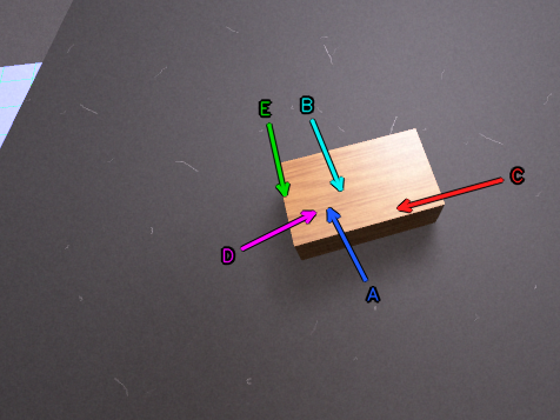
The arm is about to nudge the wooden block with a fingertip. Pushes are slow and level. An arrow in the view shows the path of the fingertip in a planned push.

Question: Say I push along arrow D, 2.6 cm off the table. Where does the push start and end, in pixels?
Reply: From [242, 248] to [313, 213]

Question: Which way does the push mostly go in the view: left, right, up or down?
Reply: right

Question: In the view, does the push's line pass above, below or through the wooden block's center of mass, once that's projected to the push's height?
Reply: Through it

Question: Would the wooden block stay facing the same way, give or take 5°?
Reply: Yes
